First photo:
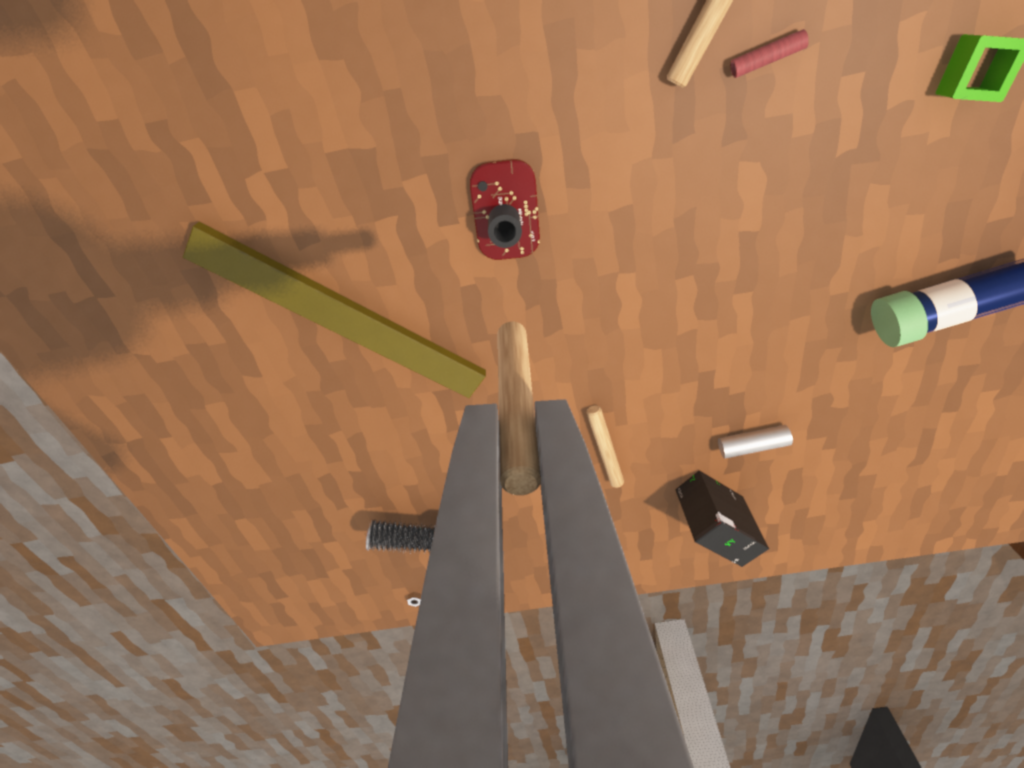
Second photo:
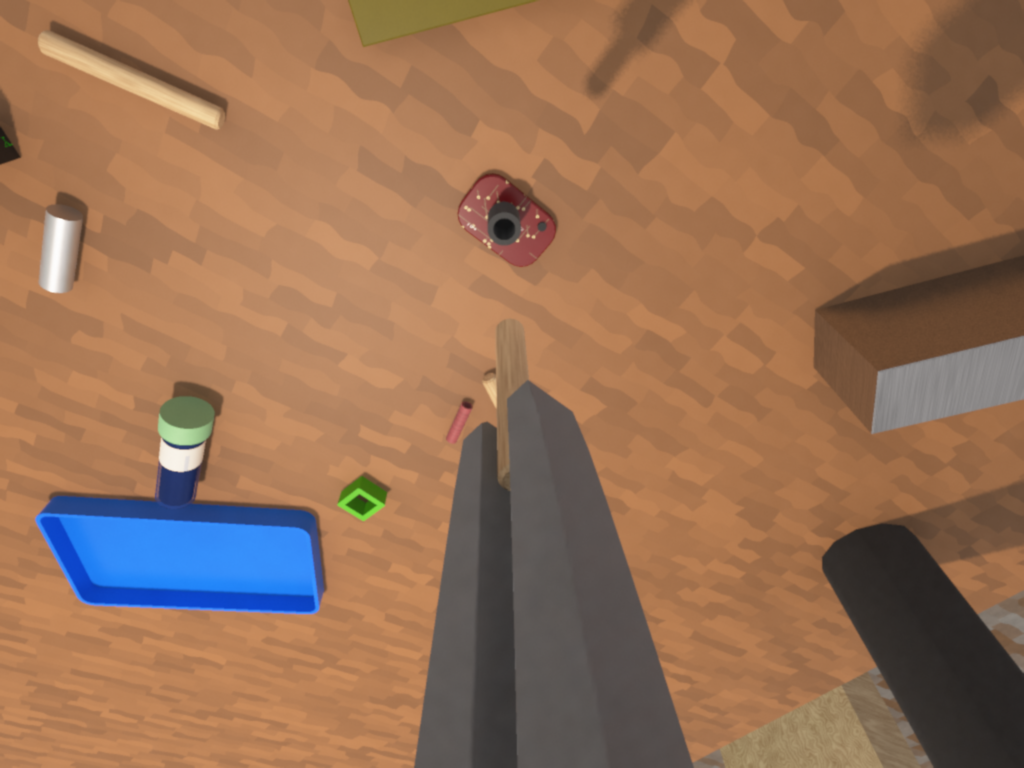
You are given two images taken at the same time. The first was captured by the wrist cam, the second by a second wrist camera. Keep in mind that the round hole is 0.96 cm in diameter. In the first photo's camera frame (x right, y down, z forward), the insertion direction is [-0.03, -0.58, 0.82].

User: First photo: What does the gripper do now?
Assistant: It's lined up and straight, so slide it straight in.
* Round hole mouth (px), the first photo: (505, 231)
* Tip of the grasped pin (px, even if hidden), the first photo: (511, 332)
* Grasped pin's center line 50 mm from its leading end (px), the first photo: (518, 444)
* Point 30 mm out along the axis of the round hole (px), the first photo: (506, 259)
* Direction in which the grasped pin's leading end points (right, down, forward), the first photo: [-0.03, -0.58, 0.82]
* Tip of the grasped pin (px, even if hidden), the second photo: (509, 329)
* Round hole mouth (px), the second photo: (504, 229)
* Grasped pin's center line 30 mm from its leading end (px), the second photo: (513, 388)
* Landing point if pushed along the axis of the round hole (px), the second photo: (503, 229)
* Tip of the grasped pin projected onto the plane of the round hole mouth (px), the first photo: (505, 231)
